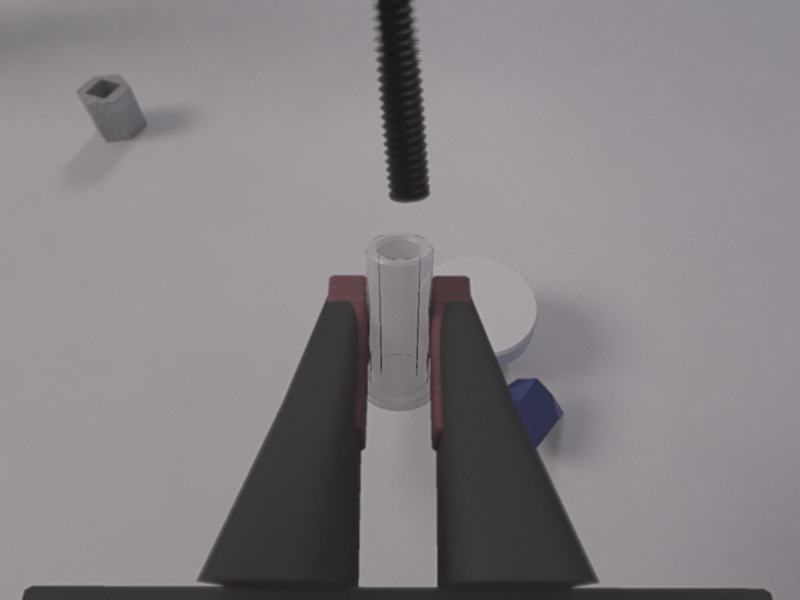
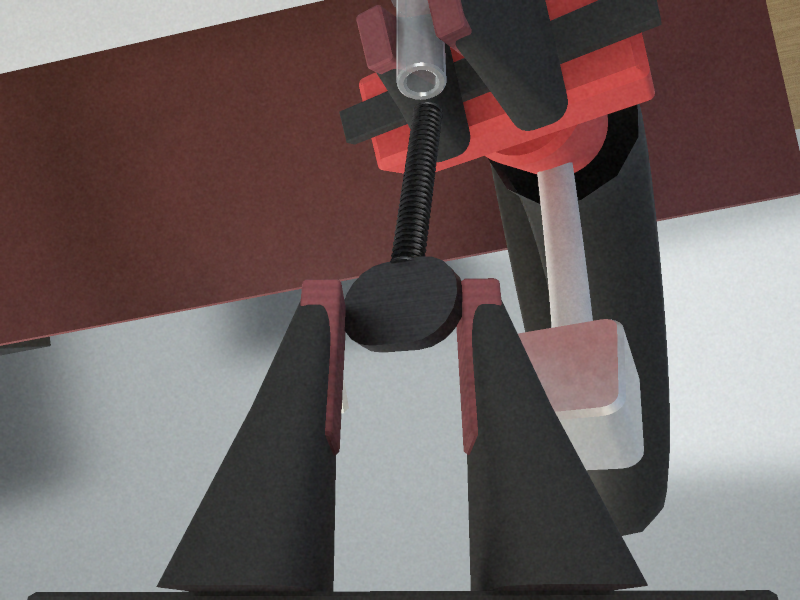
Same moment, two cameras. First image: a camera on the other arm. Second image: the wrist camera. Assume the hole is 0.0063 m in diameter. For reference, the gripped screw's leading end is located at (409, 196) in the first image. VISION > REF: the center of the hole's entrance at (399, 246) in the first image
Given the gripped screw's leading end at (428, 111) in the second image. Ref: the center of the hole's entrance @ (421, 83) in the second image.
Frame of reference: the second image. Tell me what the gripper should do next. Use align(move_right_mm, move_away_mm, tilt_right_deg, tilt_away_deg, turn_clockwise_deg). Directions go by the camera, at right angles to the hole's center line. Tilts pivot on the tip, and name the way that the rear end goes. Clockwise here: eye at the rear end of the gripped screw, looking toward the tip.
align(-1.2, 0.8, 7, 2, 0)
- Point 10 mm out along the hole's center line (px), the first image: (399, 182)
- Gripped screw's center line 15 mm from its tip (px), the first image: (400, 83)
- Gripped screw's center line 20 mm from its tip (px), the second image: (416, 195)
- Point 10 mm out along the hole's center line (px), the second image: (422, 122)
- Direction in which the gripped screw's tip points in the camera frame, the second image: [0.12, -0.90, 0.41]
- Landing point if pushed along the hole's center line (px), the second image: (427, 80)
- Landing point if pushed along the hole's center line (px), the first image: (408, 246)
